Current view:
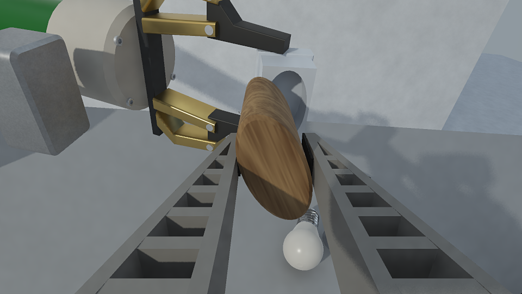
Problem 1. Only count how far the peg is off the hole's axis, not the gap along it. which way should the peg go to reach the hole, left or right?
right

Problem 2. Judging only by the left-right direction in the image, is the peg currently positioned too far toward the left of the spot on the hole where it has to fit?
Yes

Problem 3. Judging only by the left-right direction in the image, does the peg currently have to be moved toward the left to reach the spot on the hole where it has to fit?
No

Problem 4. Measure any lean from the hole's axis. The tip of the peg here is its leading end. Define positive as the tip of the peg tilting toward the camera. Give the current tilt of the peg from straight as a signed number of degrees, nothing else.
-12

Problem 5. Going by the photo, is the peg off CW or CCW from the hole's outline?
It's off 27° CCW.

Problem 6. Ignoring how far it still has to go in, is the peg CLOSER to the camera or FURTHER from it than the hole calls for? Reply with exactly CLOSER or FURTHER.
CLOSER

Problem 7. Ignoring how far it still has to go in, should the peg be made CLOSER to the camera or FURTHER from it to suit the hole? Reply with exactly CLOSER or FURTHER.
FURTHER

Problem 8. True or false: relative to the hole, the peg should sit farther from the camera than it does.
True

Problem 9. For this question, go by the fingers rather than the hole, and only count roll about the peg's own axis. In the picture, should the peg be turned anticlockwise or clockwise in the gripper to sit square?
clockwise
